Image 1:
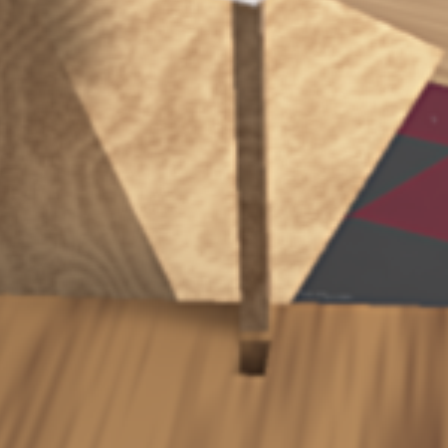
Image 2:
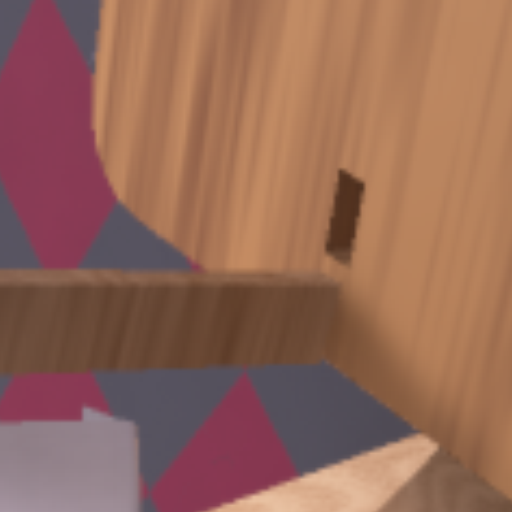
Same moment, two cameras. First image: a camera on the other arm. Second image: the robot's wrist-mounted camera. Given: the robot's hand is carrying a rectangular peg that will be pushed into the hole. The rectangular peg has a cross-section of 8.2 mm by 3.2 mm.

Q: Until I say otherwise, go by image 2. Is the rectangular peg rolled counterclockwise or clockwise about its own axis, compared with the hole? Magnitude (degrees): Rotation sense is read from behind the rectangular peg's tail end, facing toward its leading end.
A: Counterclockwise, 3°
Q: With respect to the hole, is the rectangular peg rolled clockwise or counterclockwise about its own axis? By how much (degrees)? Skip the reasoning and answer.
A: Counterclockwise, 3°
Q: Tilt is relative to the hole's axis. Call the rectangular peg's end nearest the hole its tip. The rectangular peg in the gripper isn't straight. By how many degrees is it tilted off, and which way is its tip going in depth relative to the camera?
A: 5°, tip away from the camera
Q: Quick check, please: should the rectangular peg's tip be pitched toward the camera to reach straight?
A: Yes
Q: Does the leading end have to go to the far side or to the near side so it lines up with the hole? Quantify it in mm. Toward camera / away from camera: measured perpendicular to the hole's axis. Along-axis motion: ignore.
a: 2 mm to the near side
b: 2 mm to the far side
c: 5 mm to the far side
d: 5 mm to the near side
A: d
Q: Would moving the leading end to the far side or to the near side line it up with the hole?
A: Near side
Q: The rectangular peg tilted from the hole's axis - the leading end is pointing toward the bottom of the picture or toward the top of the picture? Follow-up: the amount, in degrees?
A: Down, 8°
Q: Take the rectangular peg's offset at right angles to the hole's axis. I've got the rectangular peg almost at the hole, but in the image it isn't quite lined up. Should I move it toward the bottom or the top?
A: top
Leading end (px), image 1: [256, 312]
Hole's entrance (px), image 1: [251, 357]
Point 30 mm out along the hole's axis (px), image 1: [249, 108]
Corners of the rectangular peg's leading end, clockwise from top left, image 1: [244, 292], [271, 292], [268, 333], [240, 333]
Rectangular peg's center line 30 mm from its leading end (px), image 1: [250, 89]
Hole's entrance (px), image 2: [344, 218]
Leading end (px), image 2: [322, 317]
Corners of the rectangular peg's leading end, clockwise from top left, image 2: [323, 271], [344, 284], [321, 363], [301, 349]
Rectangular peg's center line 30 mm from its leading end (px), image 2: [59, 321]
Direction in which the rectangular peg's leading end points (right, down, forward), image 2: [0.81, -0.02, 0.59]
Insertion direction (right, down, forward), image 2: [0.84, -0.18, 0.51]
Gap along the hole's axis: 1 mm
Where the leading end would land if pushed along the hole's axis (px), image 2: [329, 316]
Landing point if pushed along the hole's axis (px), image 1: [256, 318]
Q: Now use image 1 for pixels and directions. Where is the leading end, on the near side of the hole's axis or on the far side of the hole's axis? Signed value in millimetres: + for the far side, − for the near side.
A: 10
